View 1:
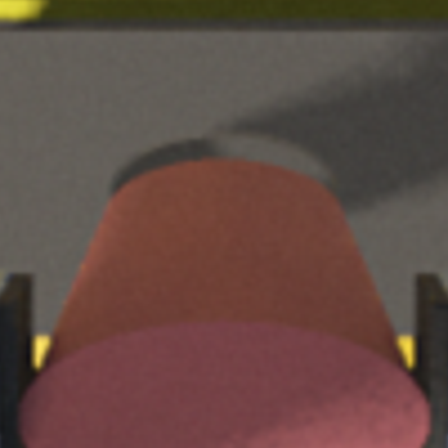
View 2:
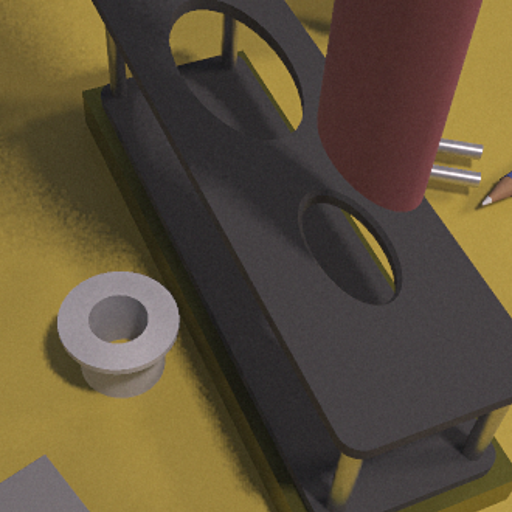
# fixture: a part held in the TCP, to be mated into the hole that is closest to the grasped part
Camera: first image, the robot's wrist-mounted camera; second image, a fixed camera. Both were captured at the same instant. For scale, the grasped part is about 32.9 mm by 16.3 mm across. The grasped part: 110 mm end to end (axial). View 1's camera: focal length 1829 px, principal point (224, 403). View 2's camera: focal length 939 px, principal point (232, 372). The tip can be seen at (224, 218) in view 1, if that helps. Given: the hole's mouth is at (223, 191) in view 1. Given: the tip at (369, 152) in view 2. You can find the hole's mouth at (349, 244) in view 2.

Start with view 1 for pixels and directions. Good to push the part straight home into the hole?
Yes. It's lined up and straight, so guide it straight in.
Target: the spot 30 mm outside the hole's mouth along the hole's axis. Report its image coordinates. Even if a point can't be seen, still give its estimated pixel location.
(223, 220)
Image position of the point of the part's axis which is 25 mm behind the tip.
(224, 247)
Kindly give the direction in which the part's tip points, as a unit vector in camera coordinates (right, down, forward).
[0.00, -0.25, 0.97]
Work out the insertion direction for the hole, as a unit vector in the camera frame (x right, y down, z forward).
[0.00, -0.25, 0.97]
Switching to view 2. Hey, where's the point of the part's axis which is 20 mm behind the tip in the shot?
(387, 69)
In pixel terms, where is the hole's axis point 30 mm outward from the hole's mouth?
(371, 143)
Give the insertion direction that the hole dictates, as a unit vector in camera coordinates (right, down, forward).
[-0.04, 0.54, 0.84]
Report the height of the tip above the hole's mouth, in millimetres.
28
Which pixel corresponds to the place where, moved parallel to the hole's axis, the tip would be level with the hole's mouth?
(349, 244)
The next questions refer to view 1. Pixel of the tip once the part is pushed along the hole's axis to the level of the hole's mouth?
(224, 191)
